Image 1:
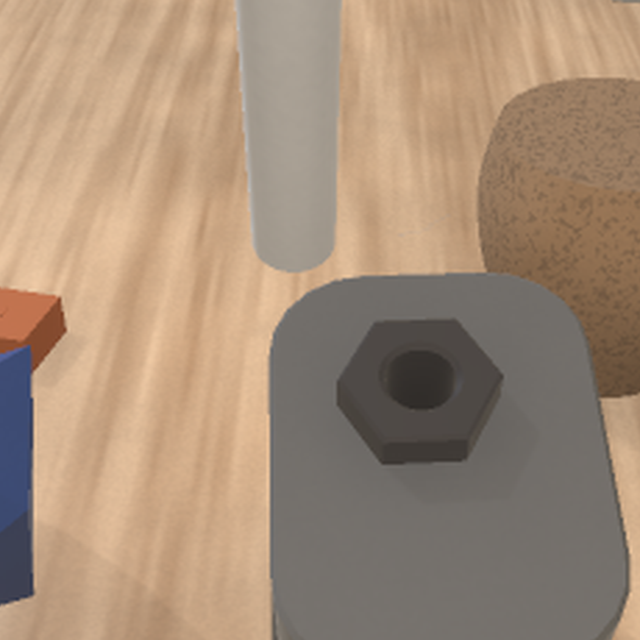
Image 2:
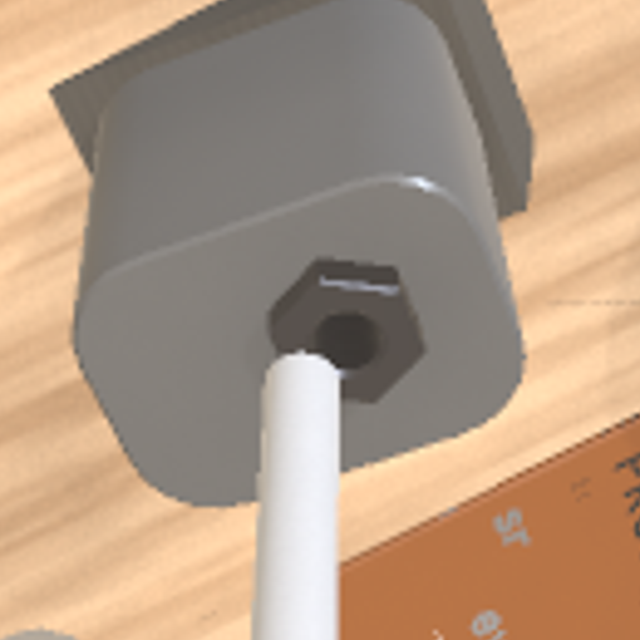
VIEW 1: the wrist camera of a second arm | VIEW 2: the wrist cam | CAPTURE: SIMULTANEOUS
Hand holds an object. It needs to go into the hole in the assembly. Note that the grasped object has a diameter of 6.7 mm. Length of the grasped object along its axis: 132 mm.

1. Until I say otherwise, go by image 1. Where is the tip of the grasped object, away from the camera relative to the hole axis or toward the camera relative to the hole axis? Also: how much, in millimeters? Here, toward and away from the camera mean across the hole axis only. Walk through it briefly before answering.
Image 1: leading end at (293,238), hole at (420,376)
Image 2: leading end at (302,383), hole at (347,344)
Let g be the gap along the axis, d the offset away from image 1's camera, and s the offset to the right in image 1
s ≈ -11.4 mm
In image 1 it looks 10.2 mm out along the axis: 0.55 g + 0.83 d + 0.07 s = 10.2
In image 2 it looks 3.2 mm out along the axis: 0.54 g - 0.19 d + 0.82 s = 3.2
Solving: g = 22.6 mm, d = -1.7 mm
Final answer: Toward, 1.7 mm
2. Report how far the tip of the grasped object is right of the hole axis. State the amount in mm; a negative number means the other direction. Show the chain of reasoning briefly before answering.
Leading end at (293,238), hole at (420,376)
Gap along the axis ≈ 22.7 mm
Pushed straight in, it lands at (302,390)
Its miss has a component of 118.5 px left
Scale that way ≈ 10.36 px/mm
Offset = 118.5 / 10.36 = 11.4 mm
Final answer: -11.4
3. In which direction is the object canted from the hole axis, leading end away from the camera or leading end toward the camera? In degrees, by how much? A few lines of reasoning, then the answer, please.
Leading end at (293,238)
20 mm back along its center line: (290,60)
If it were straight, that would be at (283,49)
The difference has a component of 10.4 px toward the camera
At about 10.14 px/mm, that's 10.4 / 10.14 = 1.0 mm
Its rear end leans asin(1.0 / 20) = 3° that way, so its leading end points away from the camera
Final answer: Away, 3 degrees
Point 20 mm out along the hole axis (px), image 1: (432,245)
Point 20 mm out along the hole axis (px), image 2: (355,458)
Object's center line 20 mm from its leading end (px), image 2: (297,524)
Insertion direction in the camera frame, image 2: [0.00, -0.56, 0.83]
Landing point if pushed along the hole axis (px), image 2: (296,257)
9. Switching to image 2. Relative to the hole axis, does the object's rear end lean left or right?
Left
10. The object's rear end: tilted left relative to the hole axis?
Yes
